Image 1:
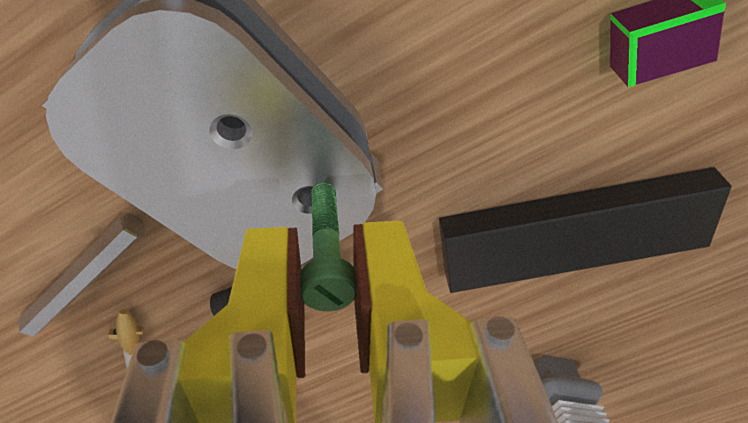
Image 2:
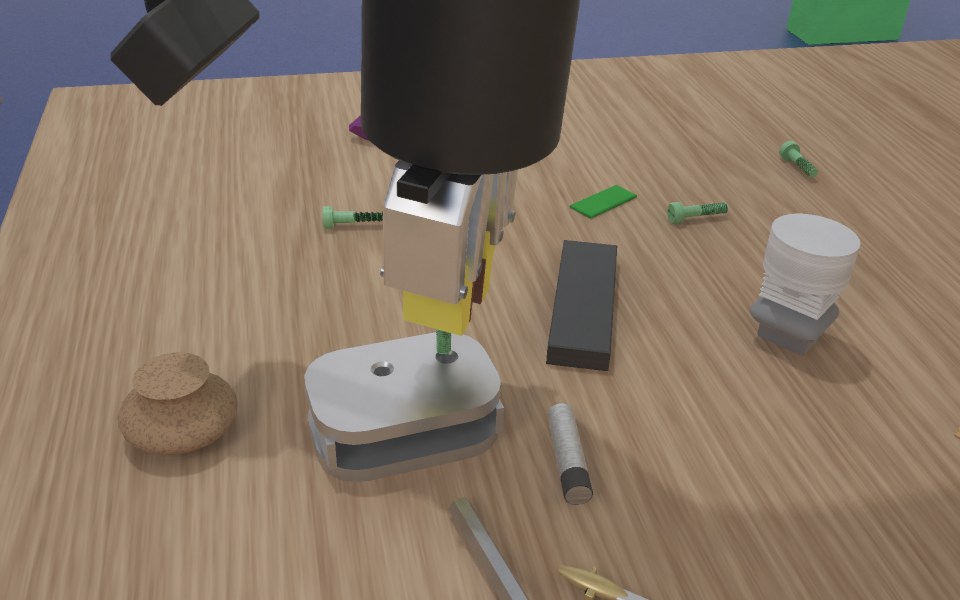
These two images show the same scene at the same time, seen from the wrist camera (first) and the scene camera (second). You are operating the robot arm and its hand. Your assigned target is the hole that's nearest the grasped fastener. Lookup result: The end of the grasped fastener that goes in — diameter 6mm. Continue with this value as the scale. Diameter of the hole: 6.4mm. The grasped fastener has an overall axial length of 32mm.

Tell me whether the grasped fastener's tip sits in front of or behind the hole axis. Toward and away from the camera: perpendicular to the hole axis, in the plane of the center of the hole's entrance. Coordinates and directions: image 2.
behind

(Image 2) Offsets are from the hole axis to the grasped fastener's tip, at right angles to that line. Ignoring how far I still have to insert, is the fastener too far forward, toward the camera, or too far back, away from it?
It's too far back.

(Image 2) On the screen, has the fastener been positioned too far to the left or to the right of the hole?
It has been positioned too far to the left.

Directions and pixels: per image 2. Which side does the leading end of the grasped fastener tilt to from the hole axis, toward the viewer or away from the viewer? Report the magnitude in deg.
0.0°
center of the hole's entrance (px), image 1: [310, 200]
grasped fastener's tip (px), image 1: [323, 191]
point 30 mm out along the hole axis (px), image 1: [312, 296]
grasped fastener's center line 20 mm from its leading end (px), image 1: [326, 251]
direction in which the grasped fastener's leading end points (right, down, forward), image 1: [-0.10, -0.67, 0.74]
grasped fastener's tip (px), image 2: [443, 349]
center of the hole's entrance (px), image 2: [446, 356]
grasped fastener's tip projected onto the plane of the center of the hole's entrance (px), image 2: [443, 350]
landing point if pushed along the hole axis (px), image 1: [323, 191]
